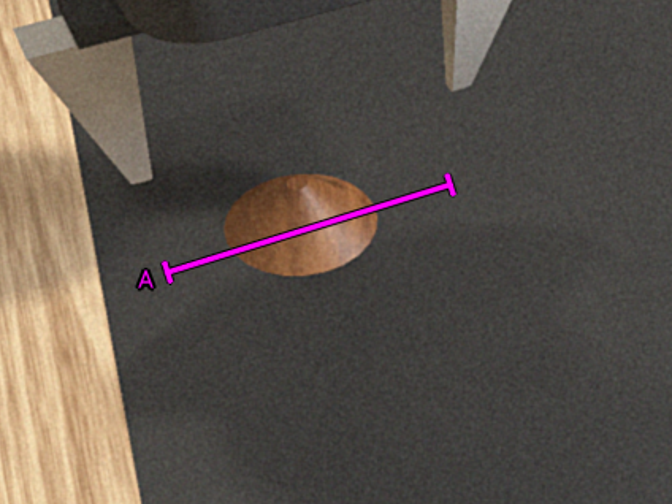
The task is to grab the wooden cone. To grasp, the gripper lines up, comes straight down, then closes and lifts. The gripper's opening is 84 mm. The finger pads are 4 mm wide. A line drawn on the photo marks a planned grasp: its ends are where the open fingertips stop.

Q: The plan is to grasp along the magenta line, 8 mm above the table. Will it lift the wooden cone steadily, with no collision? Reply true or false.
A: false
